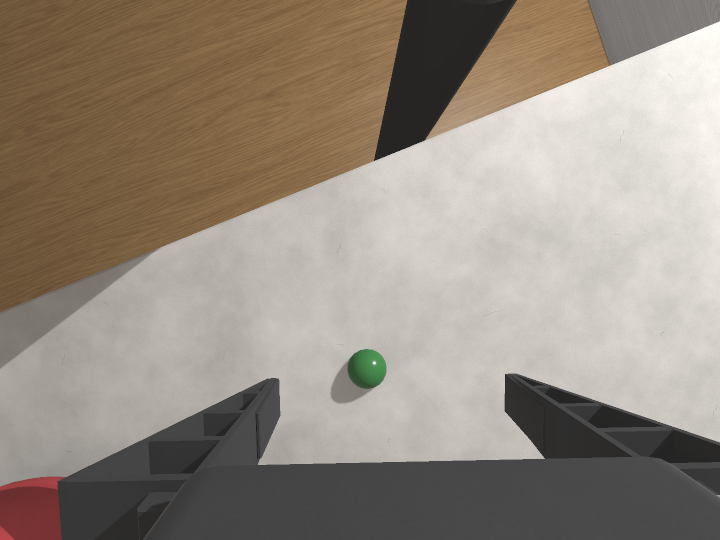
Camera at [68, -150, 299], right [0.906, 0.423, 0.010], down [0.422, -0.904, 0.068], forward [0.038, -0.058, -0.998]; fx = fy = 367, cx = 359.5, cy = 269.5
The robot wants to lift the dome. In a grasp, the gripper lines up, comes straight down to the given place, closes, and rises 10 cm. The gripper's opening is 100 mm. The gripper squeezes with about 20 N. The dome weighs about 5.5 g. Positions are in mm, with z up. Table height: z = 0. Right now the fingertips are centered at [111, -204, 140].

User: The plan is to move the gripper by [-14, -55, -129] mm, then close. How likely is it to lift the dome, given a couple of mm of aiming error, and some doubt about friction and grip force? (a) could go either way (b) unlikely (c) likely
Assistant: a
